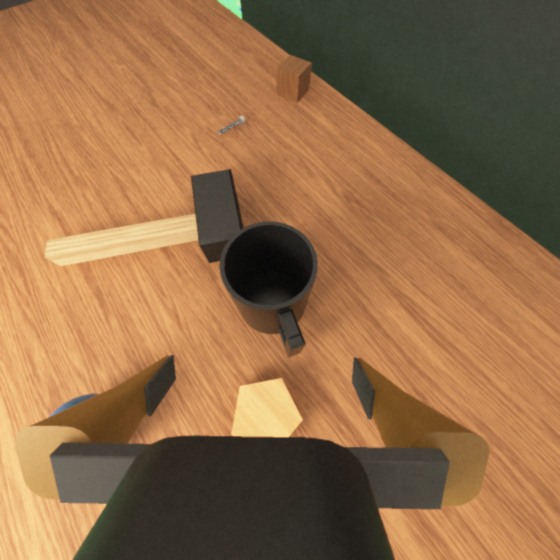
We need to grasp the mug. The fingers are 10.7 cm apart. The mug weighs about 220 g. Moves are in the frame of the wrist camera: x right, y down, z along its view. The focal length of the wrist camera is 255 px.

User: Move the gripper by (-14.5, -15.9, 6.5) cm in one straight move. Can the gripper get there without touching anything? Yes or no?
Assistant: Yes

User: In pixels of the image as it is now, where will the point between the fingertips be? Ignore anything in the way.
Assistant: (99, 156)

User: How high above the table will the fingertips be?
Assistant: 10.7 cm
